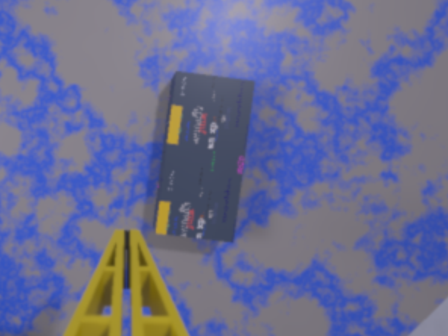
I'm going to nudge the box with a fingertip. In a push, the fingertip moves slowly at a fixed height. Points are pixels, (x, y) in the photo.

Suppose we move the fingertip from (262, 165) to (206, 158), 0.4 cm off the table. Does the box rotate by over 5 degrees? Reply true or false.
false

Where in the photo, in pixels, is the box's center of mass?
(201, 157)

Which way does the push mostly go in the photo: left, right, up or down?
left
